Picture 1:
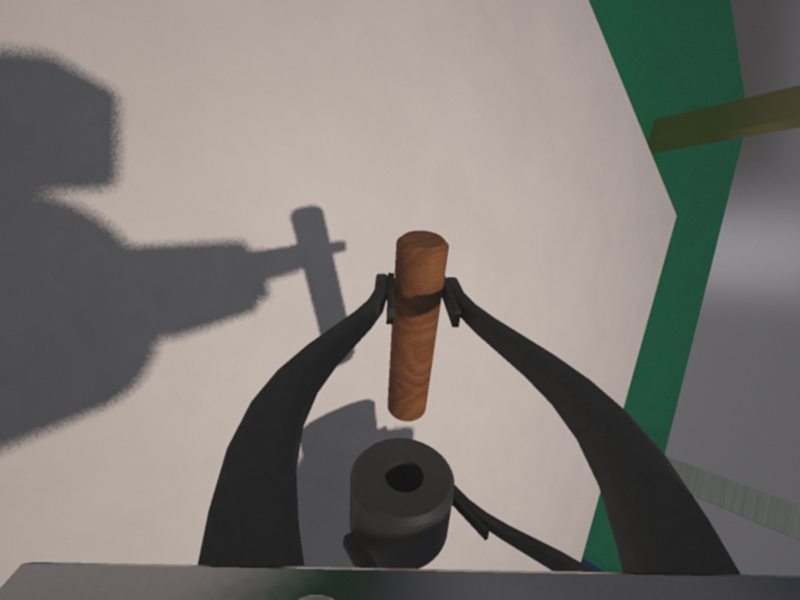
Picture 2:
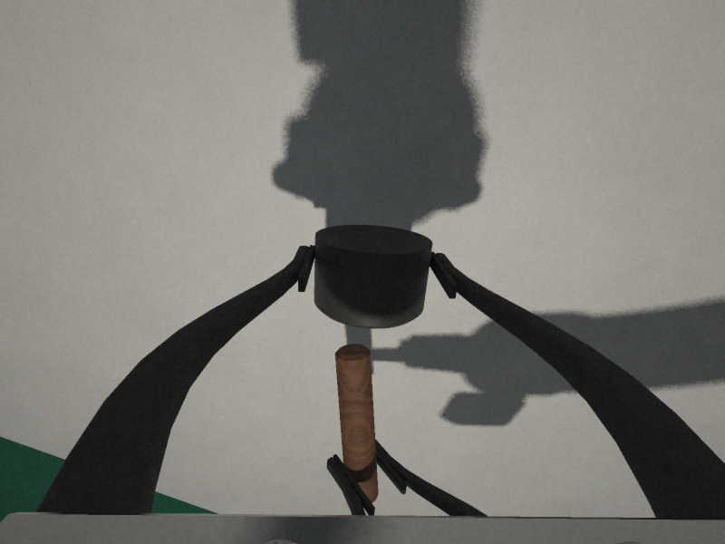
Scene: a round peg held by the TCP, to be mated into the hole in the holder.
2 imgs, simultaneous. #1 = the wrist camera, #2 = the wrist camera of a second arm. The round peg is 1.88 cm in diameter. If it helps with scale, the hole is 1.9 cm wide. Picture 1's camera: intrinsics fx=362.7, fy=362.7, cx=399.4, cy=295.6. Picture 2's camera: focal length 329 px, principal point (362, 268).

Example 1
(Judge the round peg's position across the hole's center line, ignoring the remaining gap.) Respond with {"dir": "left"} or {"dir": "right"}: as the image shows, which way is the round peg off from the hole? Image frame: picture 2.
{"dir": "left"}
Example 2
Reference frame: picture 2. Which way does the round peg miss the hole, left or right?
left
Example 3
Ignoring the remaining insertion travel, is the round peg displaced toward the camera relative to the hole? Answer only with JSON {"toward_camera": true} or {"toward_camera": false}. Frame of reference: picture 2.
{"toward_camera": false}
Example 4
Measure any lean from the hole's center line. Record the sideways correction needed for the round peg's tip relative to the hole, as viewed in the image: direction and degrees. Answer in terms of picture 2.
Right, 7.2°
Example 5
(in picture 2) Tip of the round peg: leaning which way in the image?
Left
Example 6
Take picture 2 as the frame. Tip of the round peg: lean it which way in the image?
Right
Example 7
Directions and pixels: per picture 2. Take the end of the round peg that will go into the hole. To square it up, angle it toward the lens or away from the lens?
Toward the lens
